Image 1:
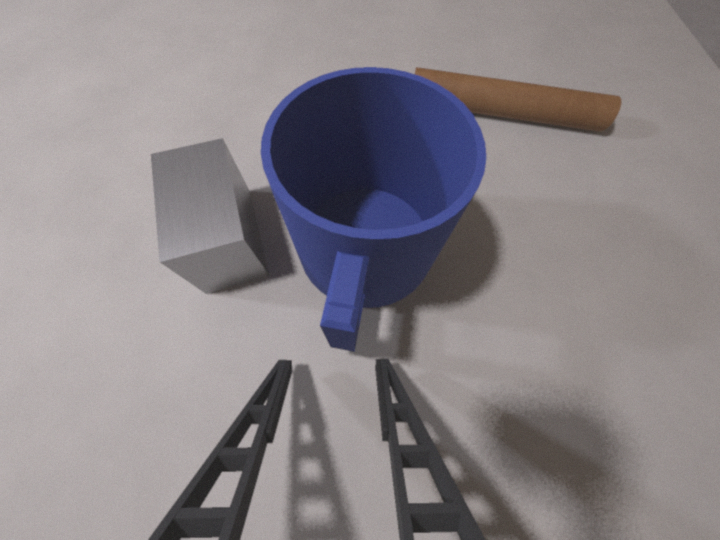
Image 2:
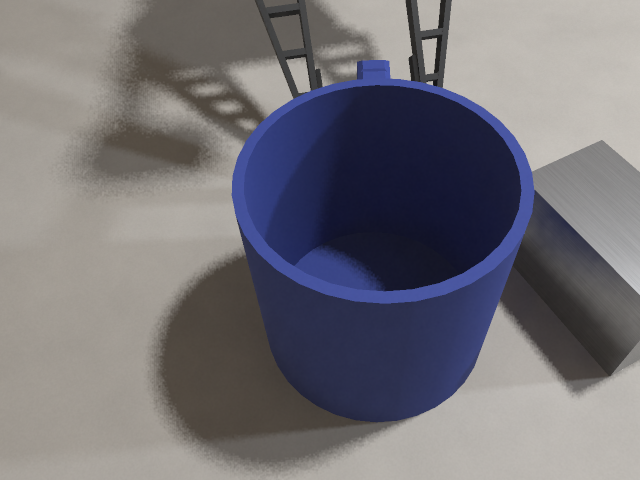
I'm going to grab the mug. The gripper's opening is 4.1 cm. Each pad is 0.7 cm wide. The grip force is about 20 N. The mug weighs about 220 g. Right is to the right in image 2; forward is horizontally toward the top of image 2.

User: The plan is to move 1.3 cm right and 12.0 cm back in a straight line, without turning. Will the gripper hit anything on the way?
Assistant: Yes.
